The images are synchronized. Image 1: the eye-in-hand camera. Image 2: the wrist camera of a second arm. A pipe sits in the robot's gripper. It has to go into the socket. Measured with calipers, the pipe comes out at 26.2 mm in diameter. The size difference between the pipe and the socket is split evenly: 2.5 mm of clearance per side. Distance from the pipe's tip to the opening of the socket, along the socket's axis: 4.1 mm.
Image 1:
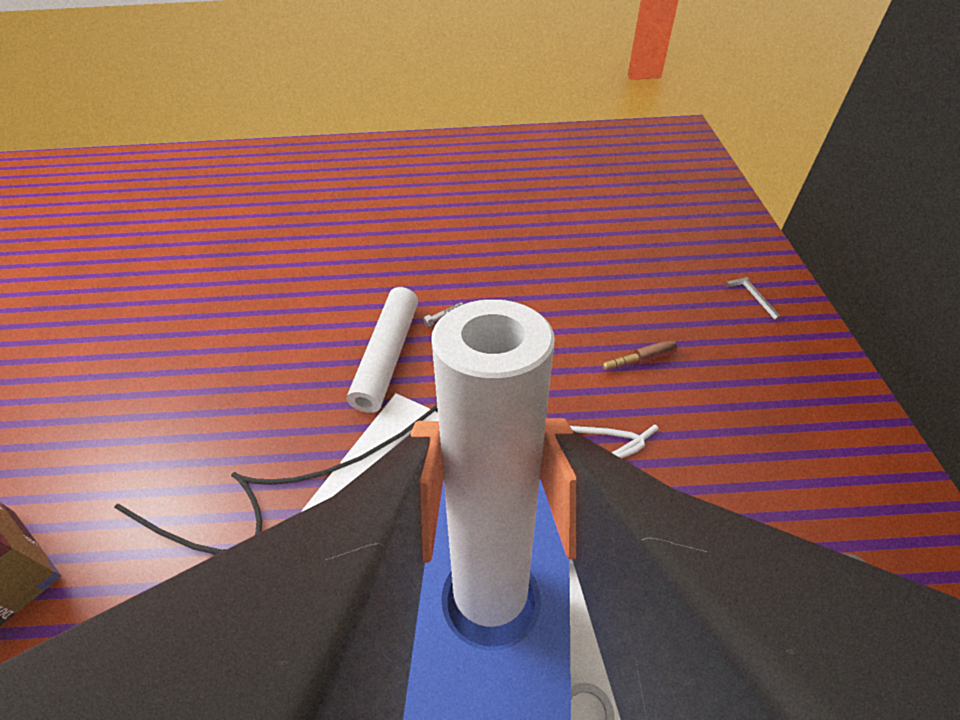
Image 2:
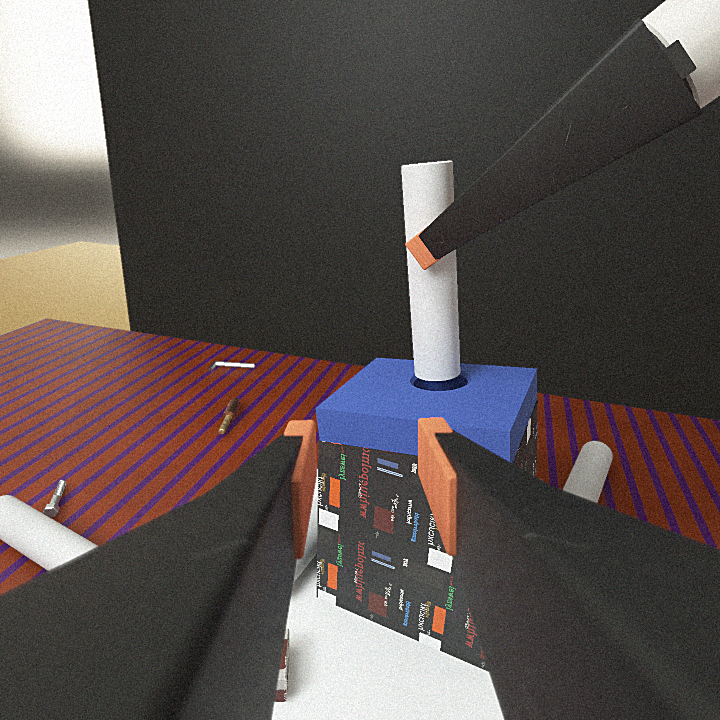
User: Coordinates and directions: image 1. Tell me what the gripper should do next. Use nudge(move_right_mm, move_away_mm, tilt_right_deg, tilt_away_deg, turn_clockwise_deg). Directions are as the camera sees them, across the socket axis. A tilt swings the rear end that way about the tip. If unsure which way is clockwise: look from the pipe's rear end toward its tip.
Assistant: nudge(0.2, -1.5, 0, 0, 0)
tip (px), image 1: (490, 588)
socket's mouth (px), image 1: (491, 597)
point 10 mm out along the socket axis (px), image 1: (491, 584)
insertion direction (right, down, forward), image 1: [0.01, 0.76, 0.65]
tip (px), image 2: (437, 372)
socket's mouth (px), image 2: (440, 379)
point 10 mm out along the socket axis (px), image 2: (439, 363)
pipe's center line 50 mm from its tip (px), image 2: (433, 288)
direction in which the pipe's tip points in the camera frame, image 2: [0.10, 0.94, 0.32]
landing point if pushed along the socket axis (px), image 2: (437, 379)
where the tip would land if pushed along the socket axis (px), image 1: (490, 593)
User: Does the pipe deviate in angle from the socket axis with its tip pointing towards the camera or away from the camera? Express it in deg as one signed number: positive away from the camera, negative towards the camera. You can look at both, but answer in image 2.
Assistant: 0
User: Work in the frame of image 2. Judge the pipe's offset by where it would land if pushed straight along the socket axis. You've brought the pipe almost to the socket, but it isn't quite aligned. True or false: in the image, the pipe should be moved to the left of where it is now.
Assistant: False
